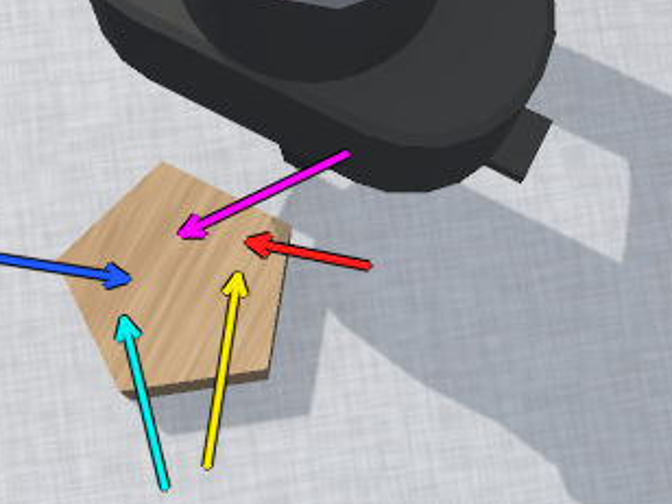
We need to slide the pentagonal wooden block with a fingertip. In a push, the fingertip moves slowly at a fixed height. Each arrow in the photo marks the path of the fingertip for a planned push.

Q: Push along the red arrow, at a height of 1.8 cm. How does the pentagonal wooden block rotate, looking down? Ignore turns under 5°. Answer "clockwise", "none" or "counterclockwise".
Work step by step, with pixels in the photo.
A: The push goes from [367, 265] to [249, 242].
In the photo, it goes mostly left.
The center of mass is at [183, 289].
The push's line passes above the center of mass.
Pushing left, above the center of mass, turns it counterclockwise.
Answer: counterclockwise
